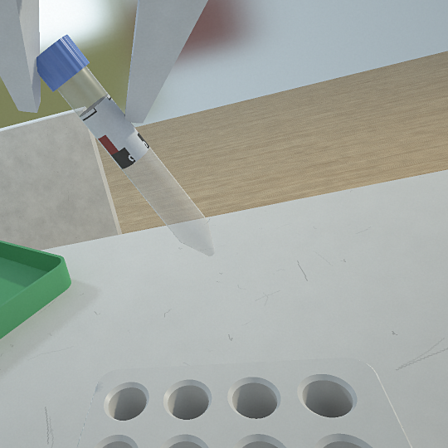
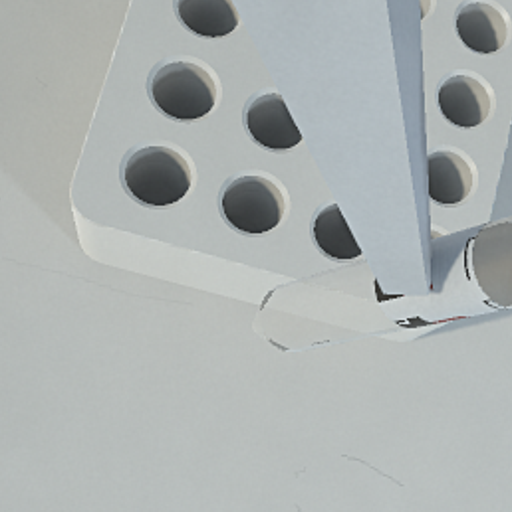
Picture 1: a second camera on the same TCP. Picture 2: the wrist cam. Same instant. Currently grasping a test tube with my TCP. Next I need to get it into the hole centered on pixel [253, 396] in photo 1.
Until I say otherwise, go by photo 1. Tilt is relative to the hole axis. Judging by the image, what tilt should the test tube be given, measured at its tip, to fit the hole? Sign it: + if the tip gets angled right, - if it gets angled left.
-22.4°
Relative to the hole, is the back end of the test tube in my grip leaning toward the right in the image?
No
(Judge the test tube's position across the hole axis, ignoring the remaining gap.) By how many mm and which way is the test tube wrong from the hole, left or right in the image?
2.2 mm left
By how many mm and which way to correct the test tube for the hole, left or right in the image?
2.2 mm right
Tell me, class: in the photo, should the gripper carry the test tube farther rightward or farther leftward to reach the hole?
It should carry it farther rightward.
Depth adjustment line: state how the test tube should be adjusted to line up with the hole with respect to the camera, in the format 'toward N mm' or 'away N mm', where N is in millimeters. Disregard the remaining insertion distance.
toward 32.2 mm
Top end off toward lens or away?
toward
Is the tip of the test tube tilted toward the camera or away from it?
away
